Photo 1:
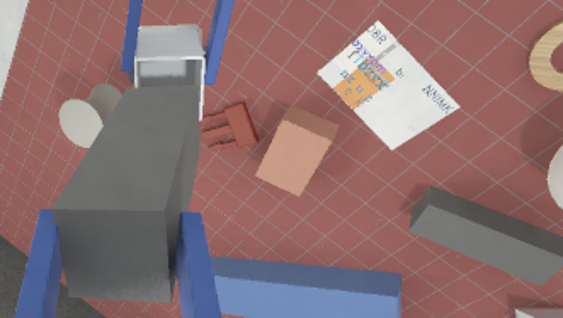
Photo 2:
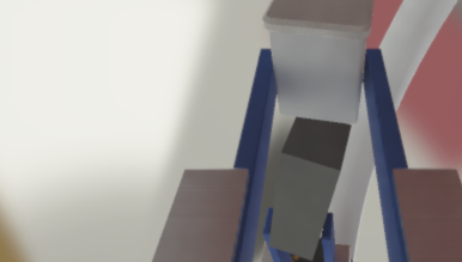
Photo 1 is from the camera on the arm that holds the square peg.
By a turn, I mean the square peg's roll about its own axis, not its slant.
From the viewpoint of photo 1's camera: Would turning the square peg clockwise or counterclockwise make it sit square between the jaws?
clockwise
